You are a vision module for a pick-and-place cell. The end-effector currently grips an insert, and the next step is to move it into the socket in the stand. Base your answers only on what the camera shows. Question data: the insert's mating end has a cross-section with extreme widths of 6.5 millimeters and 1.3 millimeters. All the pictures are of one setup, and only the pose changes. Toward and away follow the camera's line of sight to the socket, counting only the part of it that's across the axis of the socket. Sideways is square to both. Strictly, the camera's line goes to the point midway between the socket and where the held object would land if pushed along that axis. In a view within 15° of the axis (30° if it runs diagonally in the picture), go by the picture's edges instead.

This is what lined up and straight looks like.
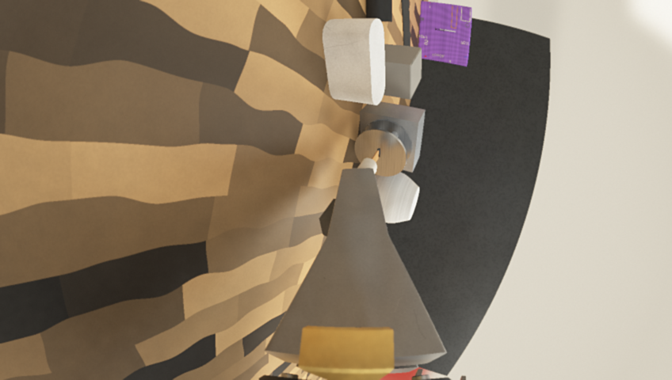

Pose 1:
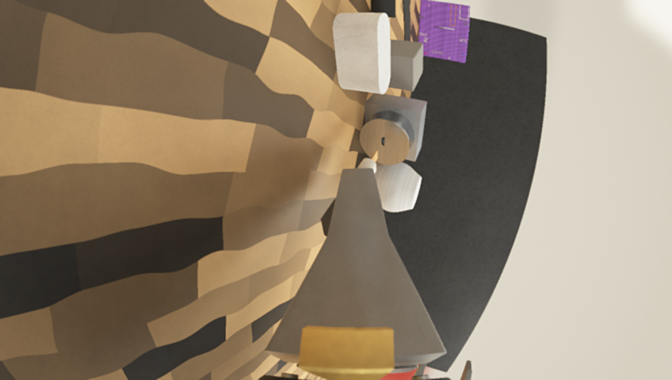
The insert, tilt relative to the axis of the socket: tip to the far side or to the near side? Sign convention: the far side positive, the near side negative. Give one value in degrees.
0.5
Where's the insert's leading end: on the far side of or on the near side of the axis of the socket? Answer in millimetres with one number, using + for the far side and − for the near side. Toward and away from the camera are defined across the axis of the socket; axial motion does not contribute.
2.0
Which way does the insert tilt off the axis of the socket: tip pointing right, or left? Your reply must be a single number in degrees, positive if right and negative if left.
-0.6
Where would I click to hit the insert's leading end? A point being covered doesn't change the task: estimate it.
(376, 153)
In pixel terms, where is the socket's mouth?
(383, 141)
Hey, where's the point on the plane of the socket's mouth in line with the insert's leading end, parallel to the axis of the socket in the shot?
(383, 144)
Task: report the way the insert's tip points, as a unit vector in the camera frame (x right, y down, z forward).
[0.46, -0.64, 0.62]

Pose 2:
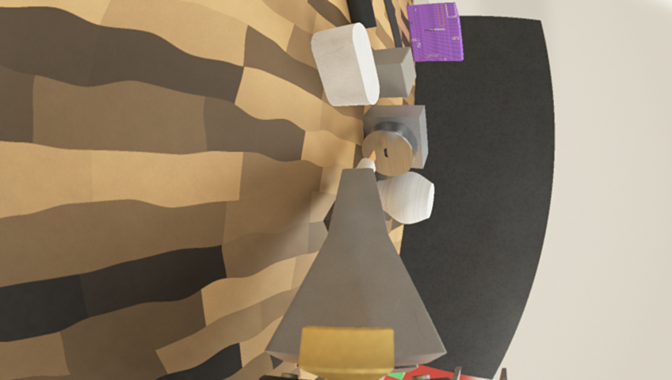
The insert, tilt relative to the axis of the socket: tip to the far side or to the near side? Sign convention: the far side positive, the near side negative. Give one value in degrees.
1.6
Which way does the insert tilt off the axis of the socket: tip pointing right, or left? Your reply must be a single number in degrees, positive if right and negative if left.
-2.6
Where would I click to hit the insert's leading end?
(374, 153)
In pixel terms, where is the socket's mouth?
(385, 152)
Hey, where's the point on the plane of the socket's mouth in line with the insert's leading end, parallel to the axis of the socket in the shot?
(377, 148)
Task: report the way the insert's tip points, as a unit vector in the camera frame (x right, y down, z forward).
[0.40, -0.65, 0.64]

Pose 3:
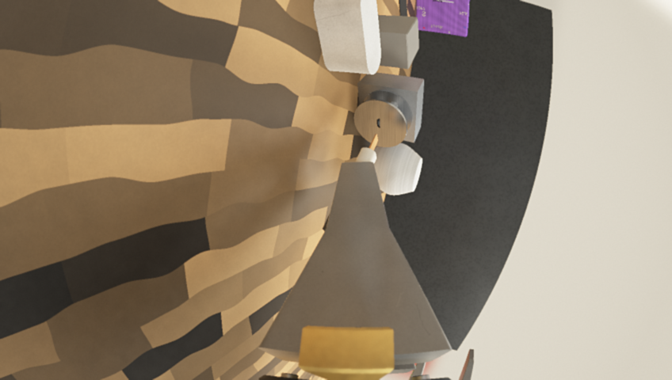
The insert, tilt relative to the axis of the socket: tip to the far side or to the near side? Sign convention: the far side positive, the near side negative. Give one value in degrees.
-11.4
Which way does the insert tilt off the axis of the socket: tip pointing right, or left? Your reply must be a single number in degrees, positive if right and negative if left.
-6.4
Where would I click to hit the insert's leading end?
(376, 136)
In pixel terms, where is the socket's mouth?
(378, 123)
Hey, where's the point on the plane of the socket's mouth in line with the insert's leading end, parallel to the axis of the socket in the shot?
(383, 126)
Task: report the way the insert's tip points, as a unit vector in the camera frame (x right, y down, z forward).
[0.41, -0.84, 0.35]

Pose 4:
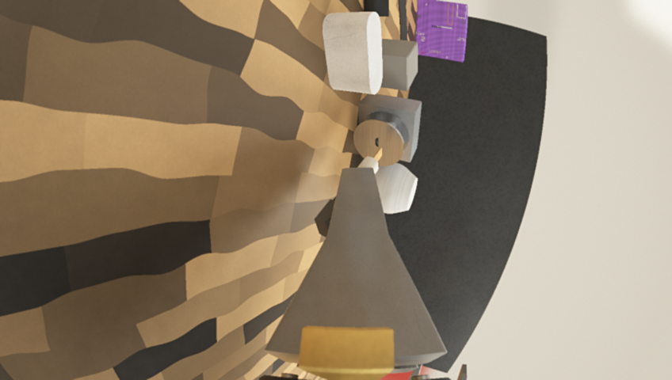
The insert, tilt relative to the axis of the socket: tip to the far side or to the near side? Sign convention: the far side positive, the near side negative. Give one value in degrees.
-6.1
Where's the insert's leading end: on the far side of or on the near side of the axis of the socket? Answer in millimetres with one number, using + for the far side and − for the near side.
-2.7
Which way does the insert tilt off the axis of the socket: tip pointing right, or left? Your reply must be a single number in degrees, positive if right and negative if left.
2.6
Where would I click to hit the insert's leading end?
(380, 151)
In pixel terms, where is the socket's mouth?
(376, 142)
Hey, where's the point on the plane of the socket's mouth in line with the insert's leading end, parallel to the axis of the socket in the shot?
(385, 144)
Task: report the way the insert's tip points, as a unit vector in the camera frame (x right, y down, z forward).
[0.54, -0.67, 0.52]

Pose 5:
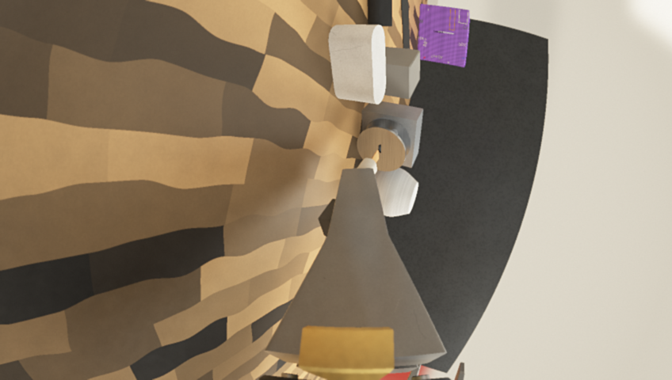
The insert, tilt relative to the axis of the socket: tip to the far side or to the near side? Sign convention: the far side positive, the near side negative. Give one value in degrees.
0.0
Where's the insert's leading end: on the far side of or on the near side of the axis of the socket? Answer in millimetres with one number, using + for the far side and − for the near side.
-5.1
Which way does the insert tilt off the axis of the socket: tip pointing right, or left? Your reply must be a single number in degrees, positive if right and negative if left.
0.0
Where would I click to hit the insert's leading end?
(377, 153)
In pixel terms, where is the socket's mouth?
(379, 148)
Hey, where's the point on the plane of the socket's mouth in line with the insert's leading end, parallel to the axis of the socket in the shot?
(383, 144)
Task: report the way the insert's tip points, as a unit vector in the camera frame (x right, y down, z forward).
[0.48, -0.64, 0.60]

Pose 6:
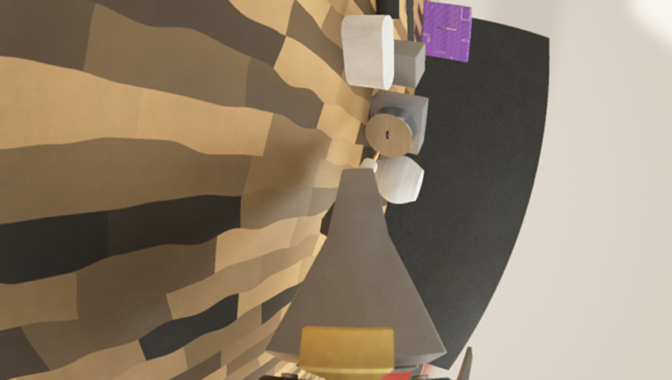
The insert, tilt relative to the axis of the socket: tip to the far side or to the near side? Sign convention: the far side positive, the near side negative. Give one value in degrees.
0.2
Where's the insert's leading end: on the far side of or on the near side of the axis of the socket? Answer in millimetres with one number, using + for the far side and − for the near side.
-0.9
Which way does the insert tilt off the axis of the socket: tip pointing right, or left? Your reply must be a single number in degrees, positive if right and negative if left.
-0.3
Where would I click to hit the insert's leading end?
(377, 153)
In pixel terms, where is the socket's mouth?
(387, 134)
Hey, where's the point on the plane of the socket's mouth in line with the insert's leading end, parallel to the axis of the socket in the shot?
(390, 135)
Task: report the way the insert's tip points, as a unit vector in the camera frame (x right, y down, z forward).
[0.48, -0.64, 0.60]

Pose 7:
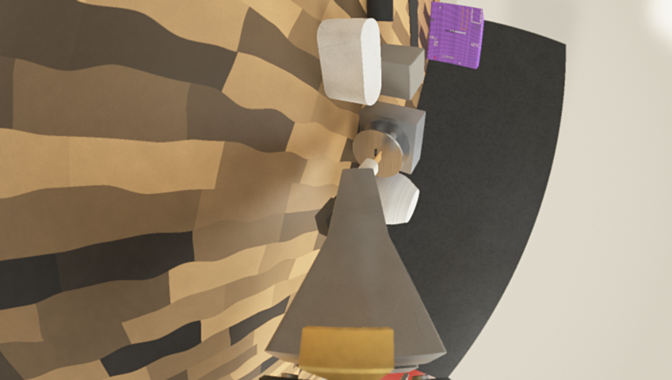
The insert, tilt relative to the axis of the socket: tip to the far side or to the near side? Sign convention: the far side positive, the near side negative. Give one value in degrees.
0.0
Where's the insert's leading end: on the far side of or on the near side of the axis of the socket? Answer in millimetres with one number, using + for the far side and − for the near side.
-1.5
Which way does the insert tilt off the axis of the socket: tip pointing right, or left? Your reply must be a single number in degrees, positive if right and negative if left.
0.0
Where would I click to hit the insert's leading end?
(380, 154)
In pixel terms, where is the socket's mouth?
(375, 152)
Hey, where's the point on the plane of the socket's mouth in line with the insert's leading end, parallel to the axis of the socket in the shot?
(380, 154)
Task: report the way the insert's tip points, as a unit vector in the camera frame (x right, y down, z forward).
[0.54, -0.62, 0.57]
